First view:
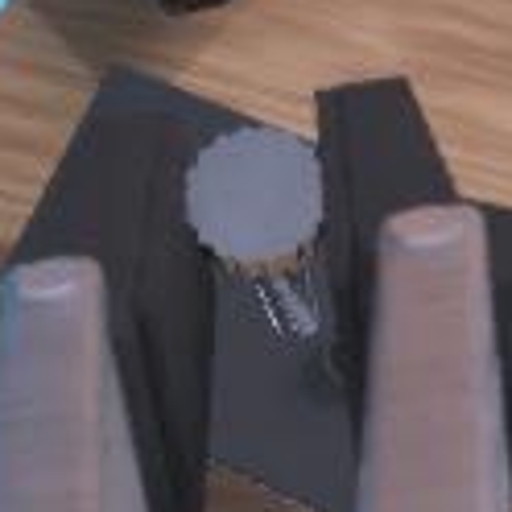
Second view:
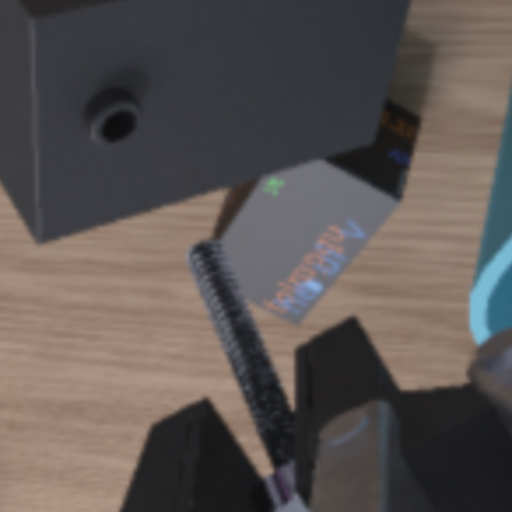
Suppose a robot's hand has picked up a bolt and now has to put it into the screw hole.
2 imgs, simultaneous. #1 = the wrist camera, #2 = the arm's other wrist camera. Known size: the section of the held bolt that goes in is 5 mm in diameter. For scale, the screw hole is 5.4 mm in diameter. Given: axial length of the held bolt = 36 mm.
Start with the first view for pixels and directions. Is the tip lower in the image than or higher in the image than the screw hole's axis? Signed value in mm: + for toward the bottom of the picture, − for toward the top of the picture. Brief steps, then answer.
Tip at (296,317), screw hole at (351,354)
Gap along the axis ≈ 24.4 mm
Pushed straight in, it lands at (350,367)
Its miss has a component of 12.6 px toward the bottom of the picture
Scale that way ≈ 8.53 px/mm
Offset = 12.6 / 8.53 = 1.5 mm
Answer: 1.5

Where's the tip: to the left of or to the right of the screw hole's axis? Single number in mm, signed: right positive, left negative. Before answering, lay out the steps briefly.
Tip at (296,317), screw hole at (351,354)
Gap along the axis ≈ 24.4 mm
Pushed straight in, it lands at (350,367)
Its miss has a component of 1.2 px left
Scale that way ≈ 8.52 px/mm
Offset = 1.2 / 8.52 = 0.1 mm
Answer: -0.1

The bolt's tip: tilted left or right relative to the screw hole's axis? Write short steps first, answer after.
Tip at (296,317)
30 mm back along its center line: (264,219)
If it were straight, that would be at (206,234)
The difference has a component of 56.5 px right
At about 11.34 px/mm, that's 56.5 / 11.34 = 5.0 mm
Its rear end leans asin(5.0 / 30) = 10° that way, so its tip points left
Answer: Left
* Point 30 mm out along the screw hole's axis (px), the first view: (283,289)
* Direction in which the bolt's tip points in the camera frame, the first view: [0.11, 0.33, 0.94]
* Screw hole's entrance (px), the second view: (119,126)
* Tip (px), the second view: (203,250)
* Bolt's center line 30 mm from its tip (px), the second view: (292,461)
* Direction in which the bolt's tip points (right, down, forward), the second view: [-0.36, -0.86, 0.37]
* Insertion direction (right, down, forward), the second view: [-0.49, -0.77, 0.41]
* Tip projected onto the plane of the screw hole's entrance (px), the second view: (115,119)

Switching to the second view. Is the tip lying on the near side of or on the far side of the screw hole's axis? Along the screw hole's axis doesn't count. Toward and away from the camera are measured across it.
Near side

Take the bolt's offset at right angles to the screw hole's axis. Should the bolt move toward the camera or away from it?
away

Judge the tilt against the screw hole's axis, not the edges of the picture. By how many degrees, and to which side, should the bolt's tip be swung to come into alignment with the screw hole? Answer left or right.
10 degrees, left

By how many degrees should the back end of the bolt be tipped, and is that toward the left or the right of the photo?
10°, toward the right.
